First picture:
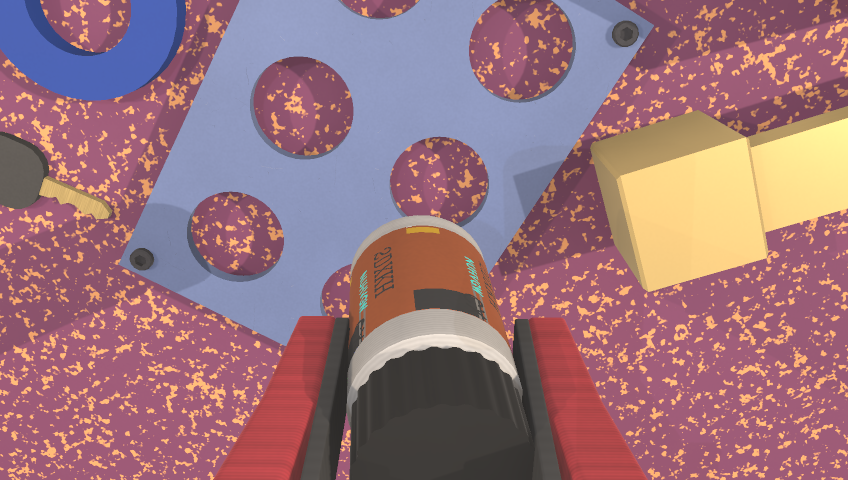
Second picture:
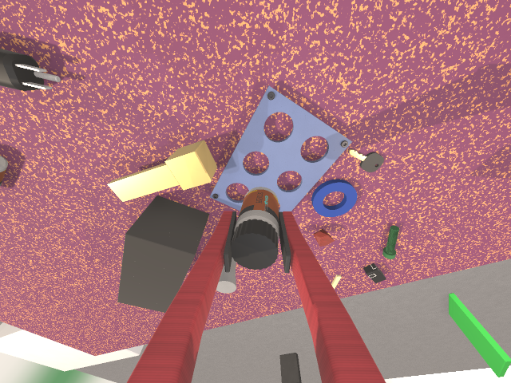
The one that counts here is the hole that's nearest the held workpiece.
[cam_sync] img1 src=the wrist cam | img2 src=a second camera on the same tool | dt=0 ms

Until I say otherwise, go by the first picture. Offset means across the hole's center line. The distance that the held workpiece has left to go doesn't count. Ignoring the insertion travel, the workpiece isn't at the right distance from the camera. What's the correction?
Move it farther from the camera.
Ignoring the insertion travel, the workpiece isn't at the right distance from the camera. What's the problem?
It's too close to the camera.
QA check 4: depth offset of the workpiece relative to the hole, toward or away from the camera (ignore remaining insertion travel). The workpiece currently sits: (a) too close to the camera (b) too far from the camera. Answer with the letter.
a
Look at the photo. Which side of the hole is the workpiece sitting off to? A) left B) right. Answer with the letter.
A
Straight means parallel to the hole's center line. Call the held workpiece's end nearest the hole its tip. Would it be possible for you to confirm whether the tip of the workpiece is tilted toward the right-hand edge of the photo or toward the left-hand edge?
It is tilted toward the left-hand edge.
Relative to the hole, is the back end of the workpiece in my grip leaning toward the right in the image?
Yes
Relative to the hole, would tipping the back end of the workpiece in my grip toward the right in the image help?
No
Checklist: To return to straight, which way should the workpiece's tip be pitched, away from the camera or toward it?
The tip should be pitched 7° away from the camera.
